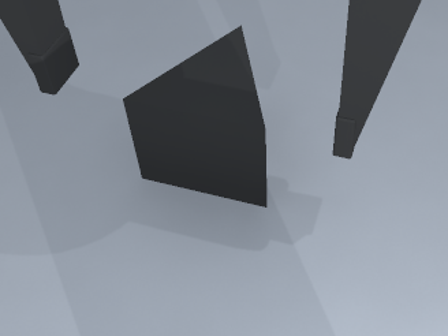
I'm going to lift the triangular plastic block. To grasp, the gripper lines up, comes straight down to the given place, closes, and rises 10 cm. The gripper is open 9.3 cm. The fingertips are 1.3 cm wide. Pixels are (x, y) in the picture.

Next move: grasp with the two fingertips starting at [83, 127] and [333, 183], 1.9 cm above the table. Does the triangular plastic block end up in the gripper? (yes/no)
yes
